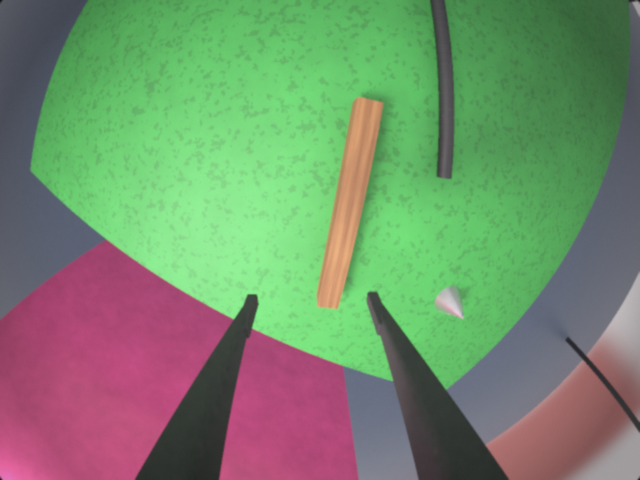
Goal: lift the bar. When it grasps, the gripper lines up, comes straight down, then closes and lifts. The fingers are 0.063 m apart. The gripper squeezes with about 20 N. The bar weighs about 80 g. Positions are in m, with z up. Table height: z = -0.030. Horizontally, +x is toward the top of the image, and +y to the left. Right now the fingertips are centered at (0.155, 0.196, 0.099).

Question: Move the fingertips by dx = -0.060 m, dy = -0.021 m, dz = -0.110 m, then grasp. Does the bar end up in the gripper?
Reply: Yes.
